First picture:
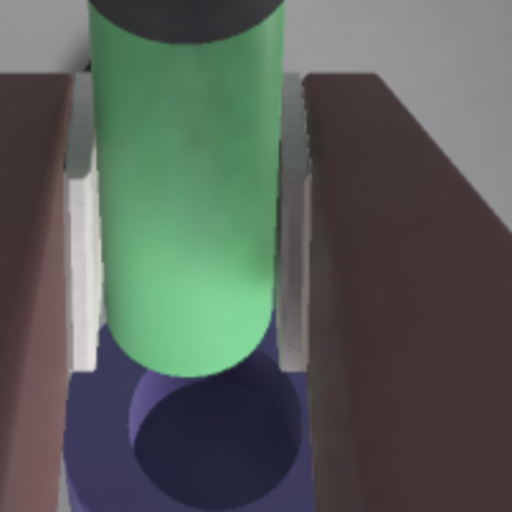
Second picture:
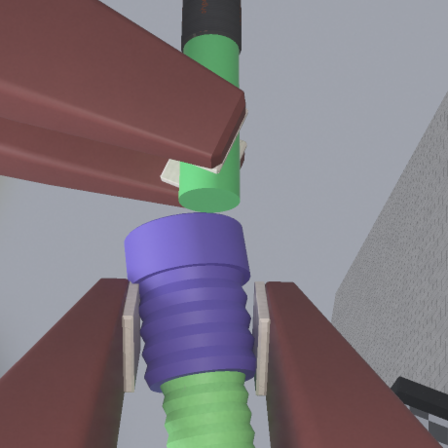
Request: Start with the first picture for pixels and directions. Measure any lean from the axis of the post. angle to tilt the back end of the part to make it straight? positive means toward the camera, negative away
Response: +9°

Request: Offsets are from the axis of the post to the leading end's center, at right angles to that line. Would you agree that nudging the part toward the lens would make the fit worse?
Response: Yes

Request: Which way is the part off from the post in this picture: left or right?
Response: right

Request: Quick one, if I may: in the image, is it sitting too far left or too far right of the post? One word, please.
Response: right

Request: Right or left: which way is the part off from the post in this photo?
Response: It's off to the right.
